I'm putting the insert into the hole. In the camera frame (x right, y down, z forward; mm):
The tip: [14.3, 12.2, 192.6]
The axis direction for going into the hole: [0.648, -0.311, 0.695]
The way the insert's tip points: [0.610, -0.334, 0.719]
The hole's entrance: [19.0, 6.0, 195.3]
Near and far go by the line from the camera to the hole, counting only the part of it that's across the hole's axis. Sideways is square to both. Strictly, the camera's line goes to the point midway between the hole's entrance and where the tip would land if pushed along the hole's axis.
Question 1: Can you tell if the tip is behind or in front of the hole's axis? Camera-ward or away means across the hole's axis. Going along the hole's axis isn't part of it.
behind
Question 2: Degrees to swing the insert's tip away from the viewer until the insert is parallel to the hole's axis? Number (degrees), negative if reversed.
-2
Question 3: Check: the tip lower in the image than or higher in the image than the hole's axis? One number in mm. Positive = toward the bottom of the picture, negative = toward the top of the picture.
3.2
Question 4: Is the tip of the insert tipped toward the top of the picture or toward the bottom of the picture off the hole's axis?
up
